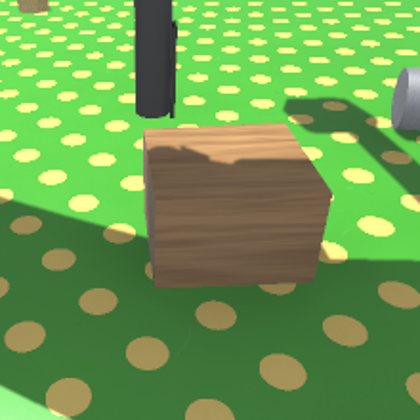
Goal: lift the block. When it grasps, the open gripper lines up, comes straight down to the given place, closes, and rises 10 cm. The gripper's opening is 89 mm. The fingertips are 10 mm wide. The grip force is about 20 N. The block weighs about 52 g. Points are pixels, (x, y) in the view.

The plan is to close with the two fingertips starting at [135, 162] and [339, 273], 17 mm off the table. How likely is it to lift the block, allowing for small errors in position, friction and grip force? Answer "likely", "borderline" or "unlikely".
likely
